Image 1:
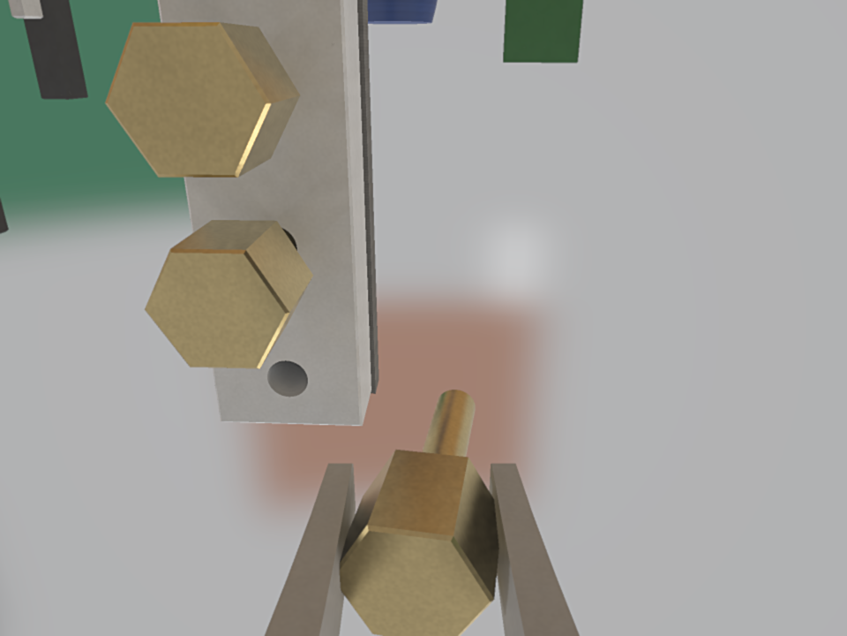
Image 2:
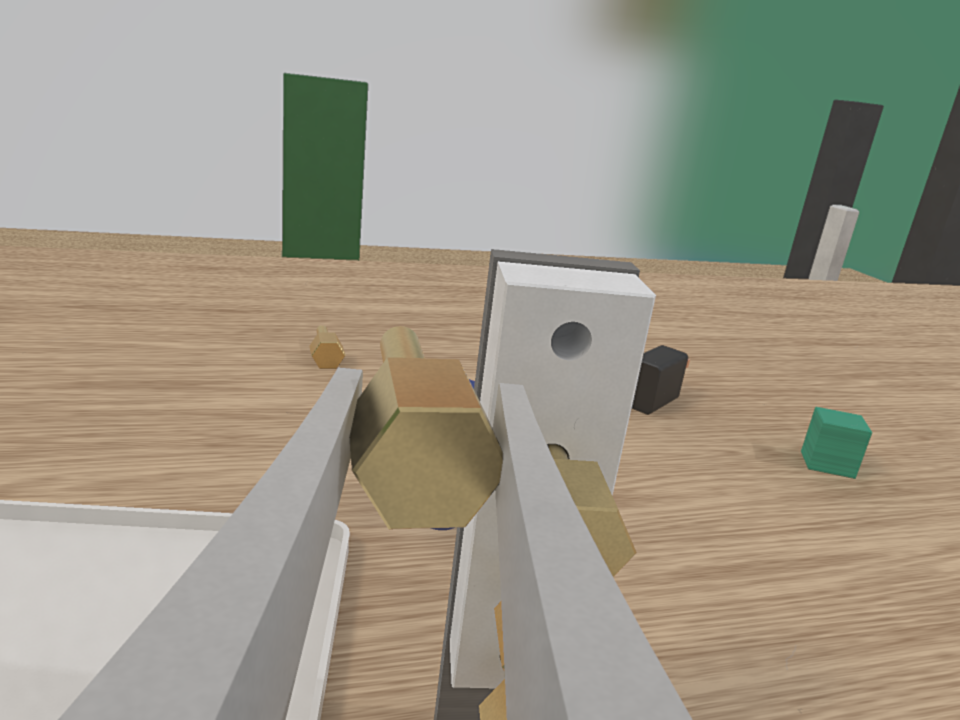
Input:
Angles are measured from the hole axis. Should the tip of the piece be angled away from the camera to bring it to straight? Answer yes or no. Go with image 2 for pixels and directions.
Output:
yes
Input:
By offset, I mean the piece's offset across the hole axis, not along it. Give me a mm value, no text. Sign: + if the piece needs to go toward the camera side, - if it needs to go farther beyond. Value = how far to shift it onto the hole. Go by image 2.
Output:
-12.9
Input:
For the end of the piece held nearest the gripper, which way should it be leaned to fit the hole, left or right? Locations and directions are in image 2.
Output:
left
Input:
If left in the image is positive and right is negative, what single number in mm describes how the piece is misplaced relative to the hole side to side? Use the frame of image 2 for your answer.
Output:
+36.6 mm
